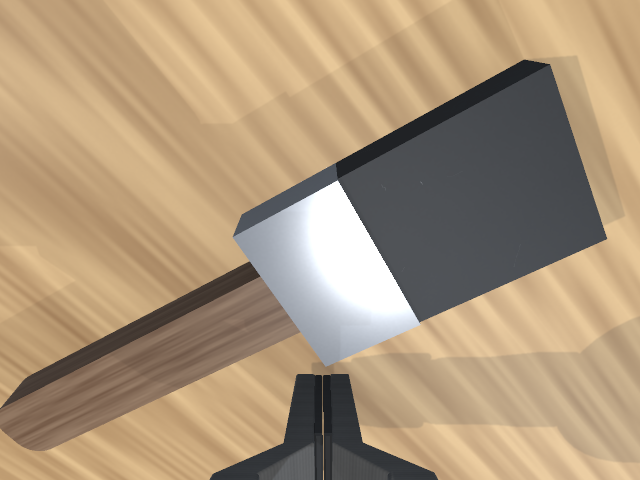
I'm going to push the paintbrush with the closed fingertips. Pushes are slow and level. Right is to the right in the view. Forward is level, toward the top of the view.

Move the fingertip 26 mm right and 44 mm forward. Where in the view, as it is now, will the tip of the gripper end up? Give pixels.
(429, 268)

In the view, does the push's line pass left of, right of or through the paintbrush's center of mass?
Right of it

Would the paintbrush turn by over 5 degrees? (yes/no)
yes

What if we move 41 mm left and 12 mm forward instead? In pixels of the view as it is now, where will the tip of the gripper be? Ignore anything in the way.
(172, 371)

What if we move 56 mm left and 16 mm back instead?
(137, 444)
